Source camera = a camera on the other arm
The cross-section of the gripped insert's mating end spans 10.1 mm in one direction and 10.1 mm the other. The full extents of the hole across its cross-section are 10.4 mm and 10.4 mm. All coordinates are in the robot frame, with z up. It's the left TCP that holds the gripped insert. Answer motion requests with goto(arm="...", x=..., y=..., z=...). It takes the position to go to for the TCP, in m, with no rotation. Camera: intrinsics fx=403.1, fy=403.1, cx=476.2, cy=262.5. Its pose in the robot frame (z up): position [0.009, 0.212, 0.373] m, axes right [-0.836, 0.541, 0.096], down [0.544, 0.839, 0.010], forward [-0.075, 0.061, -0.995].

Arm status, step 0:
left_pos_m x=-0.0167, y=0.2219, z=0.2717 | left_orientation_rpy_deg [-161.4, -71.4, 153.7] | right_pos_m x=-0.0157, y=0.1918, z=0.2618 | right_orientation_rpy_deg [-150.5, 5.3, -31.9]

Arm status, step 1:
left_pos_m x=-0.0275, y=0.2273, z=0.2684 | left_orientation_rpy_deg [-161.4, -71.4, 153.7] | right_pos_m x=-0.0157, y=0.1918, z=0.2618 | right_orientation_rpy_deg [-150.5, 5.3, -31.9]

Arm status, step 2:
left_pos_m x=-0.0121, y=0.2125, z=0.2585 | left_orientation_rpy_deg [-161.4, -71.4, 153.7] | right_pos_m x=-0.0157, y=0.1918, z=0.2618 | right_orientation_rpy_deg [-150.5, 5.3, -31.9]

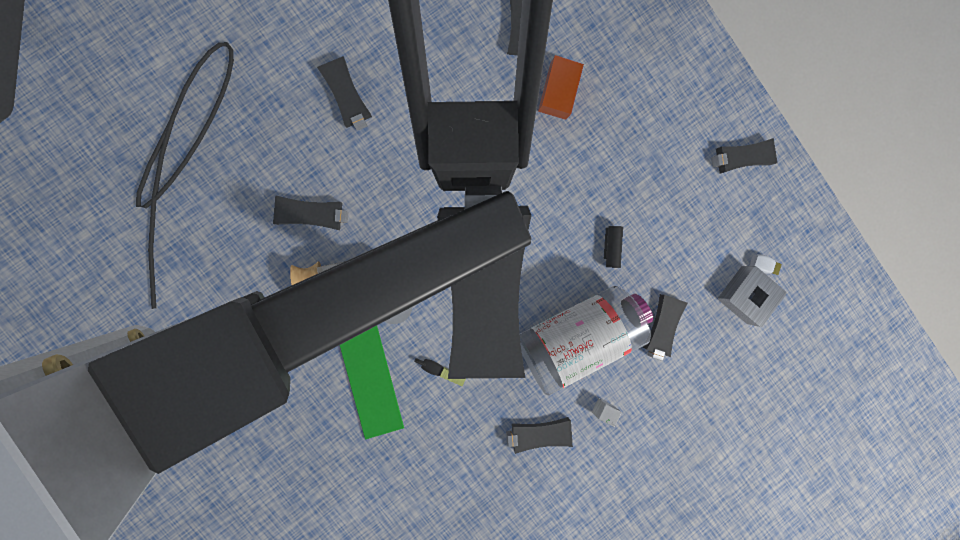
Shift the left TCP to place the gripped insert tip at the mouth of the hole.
goto(arm="left", x=-0.0104, y=0.2088, z=0.2585)
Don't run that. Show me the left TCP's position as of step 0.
x=-0.0167, y=0.2219, z=0.2717
